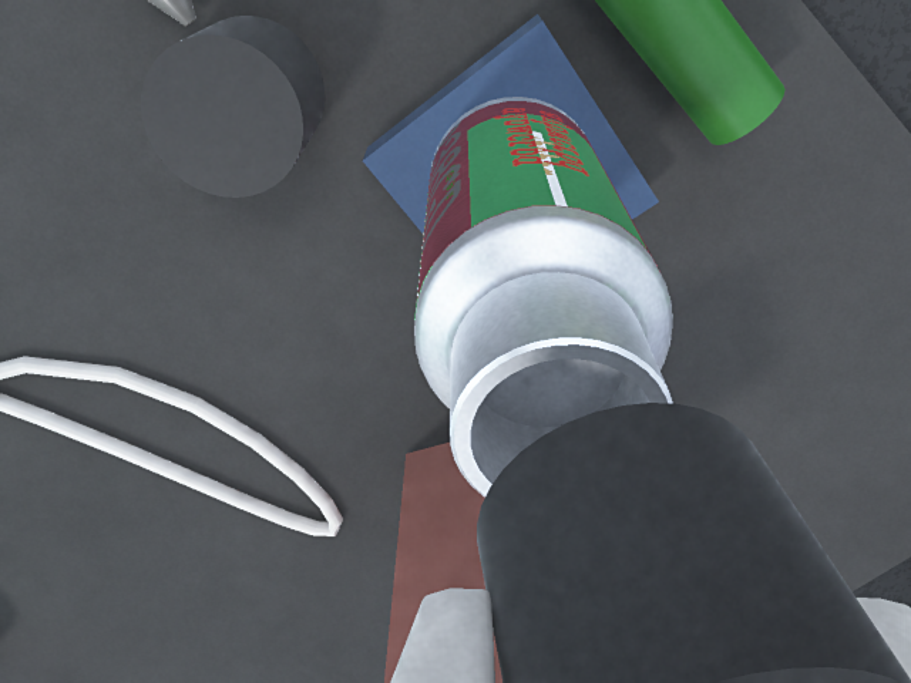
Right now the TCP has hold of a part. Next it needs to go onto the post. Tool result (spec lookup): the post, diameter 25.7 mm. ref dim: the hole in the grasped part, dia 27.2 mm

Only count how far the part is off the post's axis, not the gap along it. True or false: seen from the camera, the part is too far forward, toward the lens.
False
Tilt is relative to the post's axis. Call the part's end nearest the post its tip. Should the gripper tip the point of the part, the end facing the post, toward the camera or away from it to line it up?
Away from it
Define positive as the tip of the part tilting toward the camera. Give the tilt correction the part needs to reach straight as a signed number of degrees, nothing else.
-5
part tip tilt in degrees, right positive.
-6
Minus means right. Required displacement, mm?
4.2 mm
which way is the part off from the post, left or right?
right
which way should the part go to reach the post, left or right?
left
